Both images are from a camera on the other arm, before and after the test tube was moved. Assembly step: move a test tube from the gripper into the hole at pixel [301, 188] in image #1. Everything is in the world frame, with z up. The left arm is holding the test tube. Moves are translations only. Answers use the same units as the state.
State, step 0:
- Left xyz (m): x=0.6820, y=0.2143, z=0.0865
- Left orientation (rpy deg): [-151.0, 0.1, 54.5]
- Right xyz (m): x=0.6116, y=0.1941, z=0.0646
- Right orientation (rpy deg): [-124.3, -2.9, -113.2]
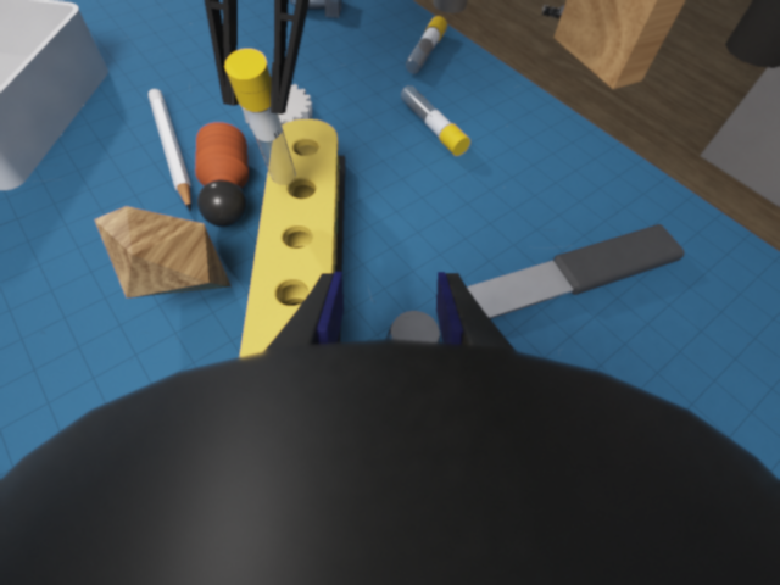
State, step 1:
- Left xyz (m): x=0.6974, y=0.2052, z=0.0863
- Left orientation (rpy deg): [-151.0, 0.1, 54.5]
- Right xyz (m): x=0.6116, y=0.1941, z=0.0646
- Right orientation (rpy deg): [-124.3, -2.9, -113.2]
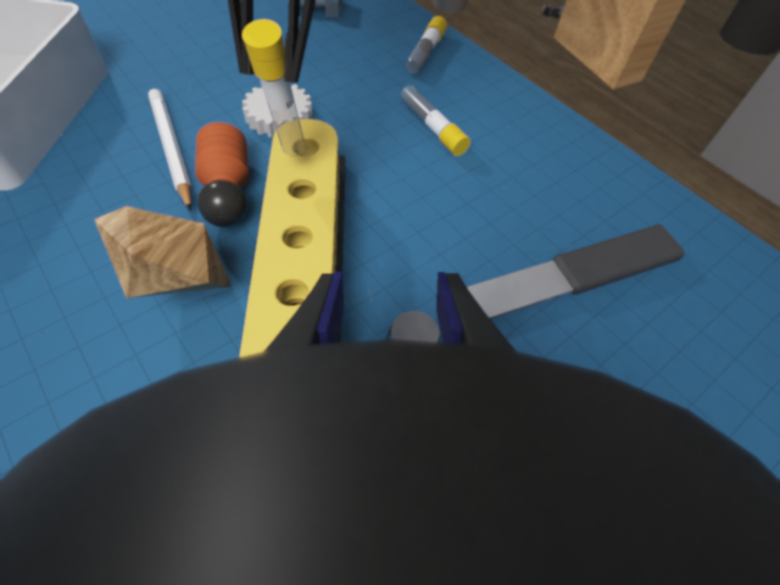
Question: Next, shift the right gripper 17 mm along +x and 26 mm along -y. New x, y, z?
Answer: x=0.6286, y=0.1681, z=0.0646
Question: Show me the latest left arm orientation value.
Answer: [-151.0, 0.1, 54.5]
